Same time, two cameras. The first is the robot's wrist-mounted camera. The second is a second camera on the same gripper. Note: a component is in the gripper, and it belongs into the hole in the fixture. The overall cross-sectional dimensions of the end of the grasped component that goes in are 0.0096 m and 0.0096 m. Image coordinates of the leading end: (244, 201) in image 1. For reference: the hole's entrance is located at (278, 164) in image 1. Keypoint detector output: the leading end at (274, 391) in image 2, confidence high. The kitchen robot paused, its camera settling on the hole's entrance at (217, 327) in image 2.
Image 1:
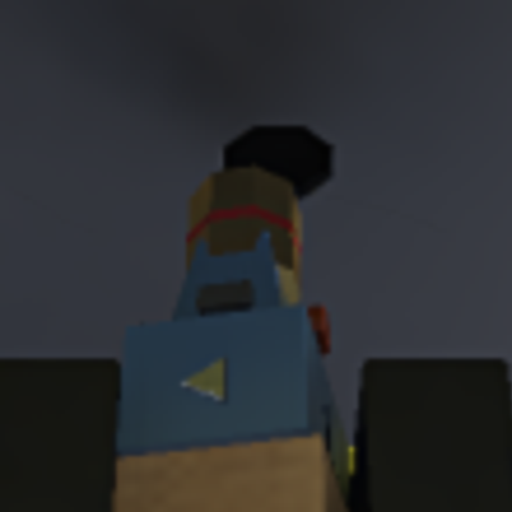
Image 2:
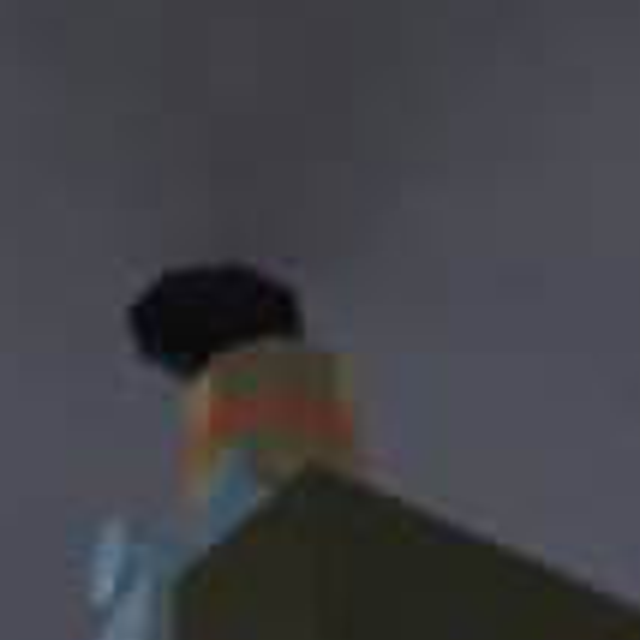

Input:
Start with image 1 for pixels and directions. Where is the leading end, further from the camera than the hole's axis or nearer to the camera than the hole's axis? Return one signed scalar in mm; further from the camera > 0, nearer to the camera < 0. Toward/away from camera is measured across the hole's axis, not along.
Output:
-2.1

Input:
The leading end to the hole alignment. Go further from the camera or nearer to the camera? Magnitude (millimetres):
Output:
2.1 mm further

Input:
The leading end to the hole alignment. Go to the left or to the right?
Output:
Right

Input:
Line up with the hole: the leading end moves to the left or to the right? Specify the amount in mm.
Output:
3.2 mm right
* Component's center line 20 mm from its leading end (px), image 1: (242, 379)
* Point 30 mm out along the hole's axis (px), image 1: (282, 428)
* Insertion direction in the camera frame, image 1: [0.00, -0.80, 0.60]
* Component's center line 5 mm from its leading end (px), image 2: (275, 455)
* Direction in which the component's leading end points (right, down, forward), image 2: [-0.01, -0.80, 0.60]
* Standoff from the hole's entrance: 6.5 mm
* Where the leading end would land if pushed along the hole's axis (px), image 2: (274, 311)
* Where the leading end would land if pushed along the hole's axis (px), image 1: (244, 150)

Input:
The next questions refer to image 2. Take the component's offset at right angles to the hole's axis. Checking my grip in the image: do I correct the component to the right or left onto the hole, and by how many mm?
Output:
Left, 3.5 mm

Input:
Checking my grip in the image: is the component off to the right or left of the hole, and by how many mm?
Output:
Right, 3.5 mm
